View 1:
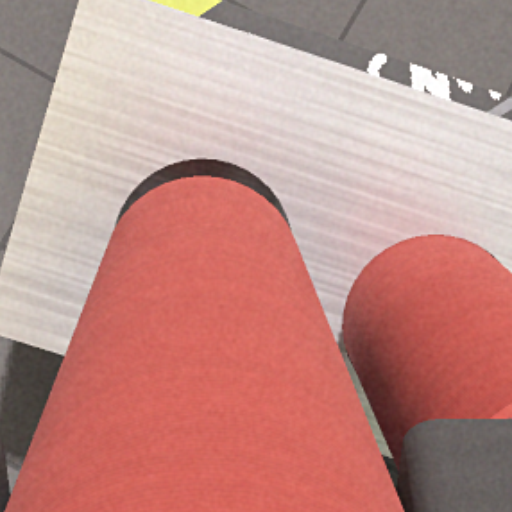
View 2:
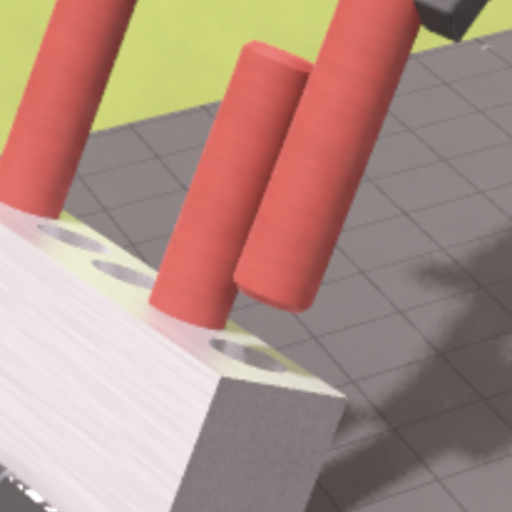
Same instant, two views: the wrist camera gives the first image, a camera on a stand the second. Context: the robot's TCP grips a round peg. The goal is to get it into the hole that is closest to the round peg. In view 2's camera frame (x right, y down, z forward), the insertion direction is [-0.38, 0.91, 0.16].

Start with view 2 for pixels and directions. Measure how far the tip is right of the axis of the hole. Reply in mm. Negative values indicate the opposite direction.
0.0

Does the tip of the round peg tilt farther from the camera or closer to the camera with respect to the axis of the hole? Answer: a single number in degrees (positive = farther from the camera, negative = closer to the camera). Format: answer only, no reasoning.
-0.1

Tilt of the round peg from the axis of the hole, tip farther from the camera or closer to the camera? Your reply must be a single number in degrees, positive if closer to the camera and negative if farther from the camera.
0.1
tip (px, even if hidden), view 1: (202, 272)
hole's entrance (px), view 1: (202, 250)
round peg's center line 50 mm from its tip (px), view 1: (202, 403)
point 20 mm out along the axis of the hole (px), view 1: (202, 283)
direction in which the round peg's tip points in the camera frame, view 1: [0.00, -0.26, 0.97]
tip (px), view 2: (269, 299)
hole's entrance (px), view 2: (248, 355)
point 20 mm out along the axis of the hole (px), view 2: (278, 277)
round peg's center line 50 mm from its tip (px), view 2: (346, 99)
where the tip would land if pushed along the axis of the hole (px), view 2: (248, 355)
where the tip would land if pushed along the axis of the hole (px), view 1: (202, 249)

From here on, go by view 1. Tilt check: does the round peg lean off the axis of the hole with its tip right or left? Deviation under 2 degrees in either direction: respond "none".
none
